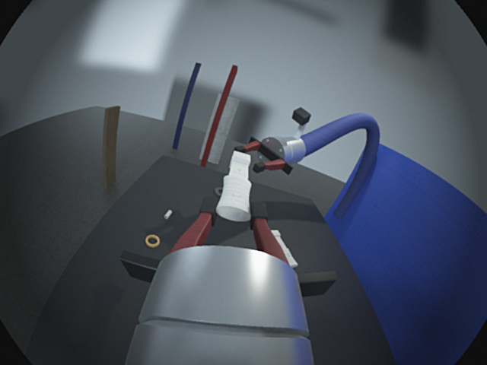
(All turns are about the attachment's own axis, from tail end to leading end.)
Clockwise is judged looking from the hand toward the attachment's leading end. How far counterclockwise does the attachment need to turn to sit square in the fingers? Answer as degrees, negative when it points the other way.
11
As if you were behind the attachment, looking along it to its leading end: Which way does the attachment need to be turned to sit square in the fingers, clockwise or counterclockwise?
counterclockwise
